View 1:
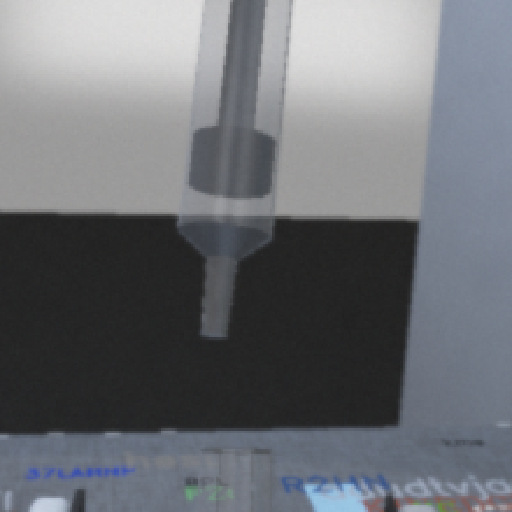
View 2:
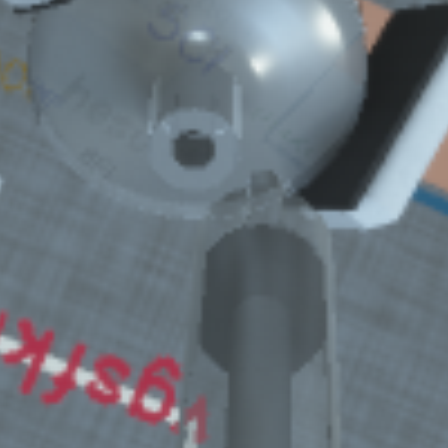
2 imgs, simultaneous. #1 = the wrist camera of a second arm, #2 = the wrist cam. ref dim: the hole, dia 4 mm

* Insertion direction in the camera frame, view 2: [-0.01, -0.35, 0.94]
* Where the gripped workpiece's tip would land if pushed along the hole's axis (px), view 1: (210, 444)
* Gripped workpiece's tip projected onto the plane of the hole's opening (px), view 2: (263, 116)
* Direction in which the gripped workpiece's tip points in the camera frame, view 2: [0.01, -0.26, 0.96]

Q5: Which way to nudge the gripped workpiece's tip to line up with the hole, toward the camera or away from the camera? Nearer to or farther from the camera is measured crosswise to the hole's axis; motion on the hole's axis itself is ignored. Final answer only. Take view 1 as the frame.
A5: Away

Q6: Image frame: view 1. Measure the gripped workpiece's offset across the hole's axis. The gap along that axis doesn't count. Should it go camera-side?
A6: No.
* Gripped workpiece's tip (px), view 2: (264, 184)
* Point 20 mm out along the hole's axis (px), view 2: (187, 271)
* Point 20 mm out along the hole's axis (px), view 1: (240, 281)
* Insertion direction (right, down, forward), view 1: [-0.02, 0.93, -0.36]

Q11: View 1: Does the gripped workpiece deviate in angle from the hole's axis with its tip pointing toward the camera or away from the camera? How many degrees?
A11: 3 degrees away

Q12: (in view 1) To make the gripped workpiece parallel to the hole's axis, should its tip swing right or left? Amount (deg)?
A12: 4 degrees right
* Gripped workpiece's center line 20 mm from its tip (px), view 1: (231, 167)
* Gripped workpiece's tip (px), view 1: (214, 335)
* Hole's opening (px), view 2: (193, 149)
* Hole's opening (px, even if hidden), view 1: (236, 451)
